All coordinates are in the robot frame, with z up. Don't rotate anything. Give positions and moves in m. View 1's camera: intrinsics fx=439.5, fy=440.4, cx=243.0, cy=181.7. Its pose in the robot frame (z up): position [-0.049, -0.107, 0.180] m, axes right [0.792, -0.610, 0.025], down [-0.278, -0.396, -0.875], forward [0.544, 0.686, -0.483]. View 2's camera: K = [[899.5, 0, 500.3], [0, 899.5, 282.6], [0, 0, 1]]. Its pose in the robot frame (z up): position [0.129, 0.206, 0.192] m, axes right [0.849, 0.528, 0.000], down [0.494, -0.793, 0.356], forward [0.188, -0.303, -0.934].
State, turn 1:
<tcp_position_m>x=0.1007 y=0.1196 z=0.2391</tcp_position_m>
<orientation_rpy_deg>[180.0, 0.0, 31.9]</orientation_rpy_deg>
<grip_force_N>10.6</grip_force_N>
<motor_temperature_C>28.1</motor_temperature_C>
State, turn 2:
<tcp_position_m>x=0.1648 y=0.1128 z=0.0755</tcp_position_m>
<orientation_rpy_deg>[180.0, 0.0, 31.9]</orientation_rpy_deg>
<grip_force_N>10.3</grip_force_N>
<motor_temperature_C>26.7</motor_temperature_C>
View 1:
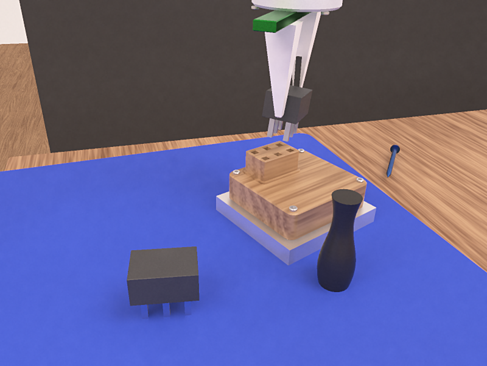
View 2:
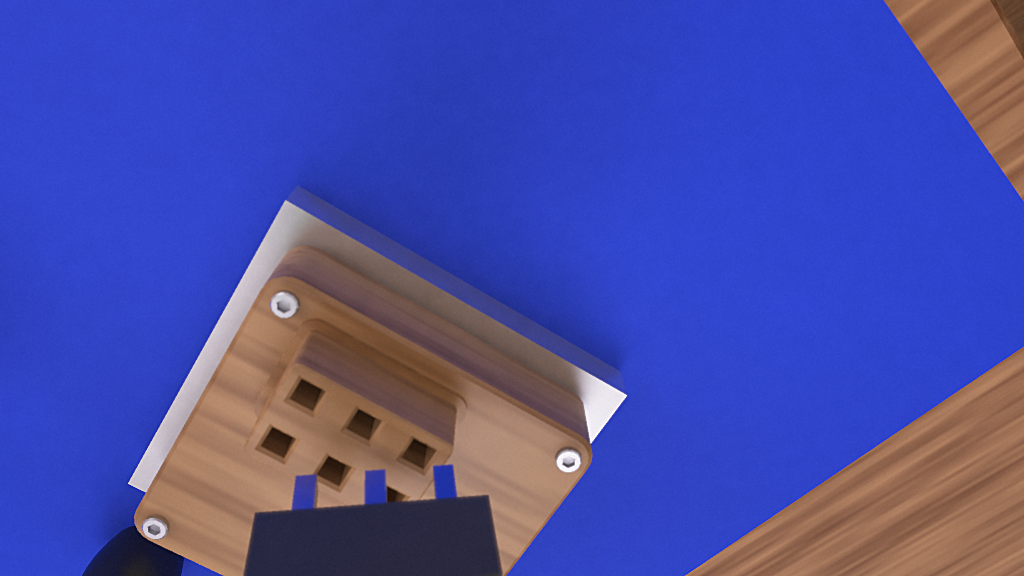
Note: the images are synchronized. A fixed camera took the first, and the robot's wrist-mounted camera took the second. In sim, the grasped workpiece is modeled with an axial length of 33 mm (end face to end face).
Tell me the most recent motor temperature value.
26.7 C
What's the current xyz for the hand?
x=0.1648 y=0.1128 z=0.0755
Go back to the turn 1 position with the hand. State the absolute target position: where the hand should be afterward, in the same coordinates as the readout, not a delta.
x=0.1007 y=0.1196 z=0.2391
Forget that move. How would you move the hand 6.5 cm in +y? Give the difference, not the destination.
x=0.0000 y=0.0650 z=0.0000
